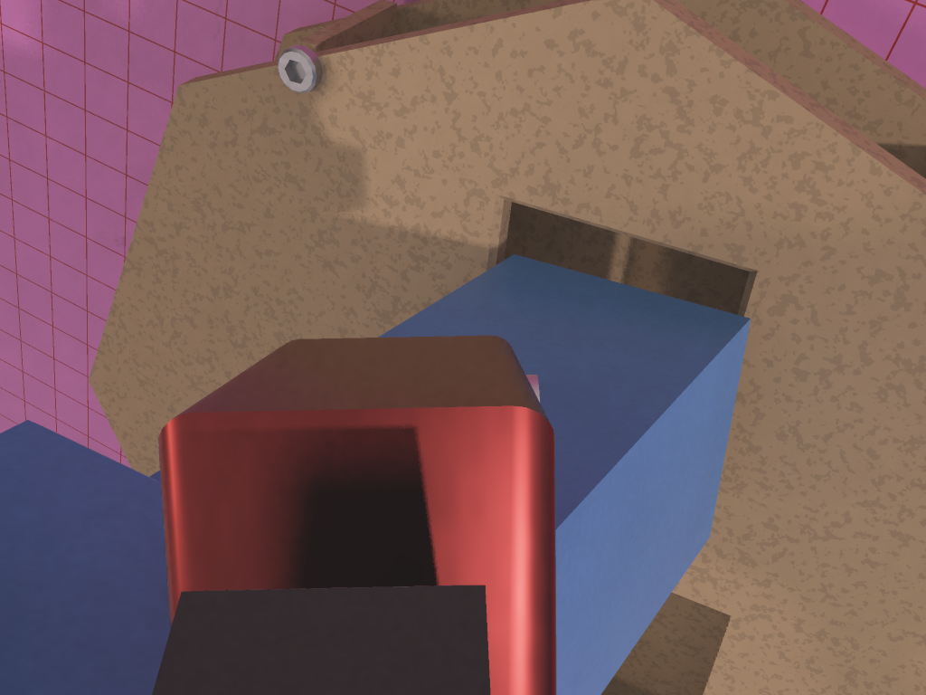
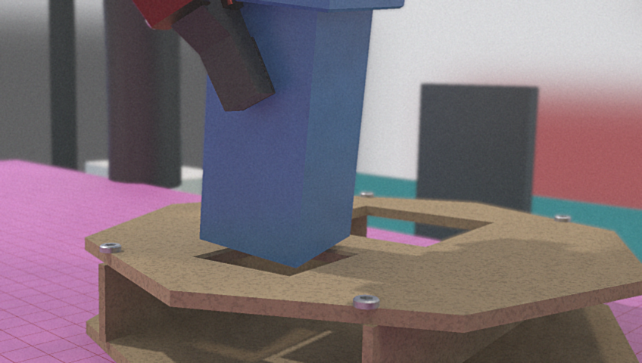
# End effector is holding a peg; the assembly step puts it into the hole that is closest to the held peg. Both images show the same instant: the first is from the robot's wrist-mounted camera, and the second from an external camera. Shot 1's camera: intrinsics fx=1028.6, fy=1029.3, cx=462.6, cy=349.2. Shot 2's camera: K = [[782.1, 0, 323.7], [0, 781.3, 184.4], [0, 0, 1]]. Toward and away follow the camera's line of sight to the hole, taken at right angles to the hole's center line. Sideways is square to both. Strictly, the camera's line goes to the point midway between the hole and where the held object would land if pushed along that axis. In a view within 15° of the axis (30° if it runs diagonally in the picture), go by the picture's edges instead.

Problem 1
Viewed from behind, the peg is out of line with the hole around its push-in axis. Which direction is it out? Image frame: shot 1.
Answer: Counterclockwise

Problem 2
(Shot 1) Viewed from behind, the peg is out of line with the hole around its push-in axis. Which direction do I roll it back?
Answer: Clockwise

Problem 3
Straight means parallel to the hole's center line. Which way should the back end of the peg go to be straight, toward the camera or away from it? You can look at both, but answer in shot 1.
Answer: Away from the camera, by 3°.

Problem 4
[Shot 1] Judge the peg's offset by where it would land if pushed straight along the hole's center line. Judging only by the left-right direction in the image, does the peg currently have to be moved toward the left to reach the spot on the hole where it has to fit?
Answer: Yes

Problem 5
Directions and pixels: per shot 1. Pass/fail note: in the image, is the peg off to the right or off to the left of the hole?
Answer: Off to the right

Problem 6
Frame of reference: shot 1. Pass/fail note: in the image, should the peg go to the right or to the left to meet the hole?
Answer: To the left

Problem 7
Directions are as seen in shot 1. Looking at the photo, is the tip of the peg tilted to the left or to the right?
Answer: To the right.

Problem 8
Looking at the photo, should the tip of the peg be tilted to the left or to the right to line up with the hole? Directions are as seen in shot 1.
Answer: To the left.

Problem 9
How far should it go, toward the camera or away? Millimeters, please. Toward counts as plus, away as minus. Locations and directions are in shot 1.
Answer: +3.7 mm

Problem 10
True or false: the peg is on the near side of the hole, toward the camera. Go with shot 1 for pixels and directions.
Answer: False

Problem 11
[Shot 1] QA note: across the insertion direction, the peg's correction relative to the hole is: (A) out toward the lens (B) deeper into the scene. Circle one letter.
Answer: A
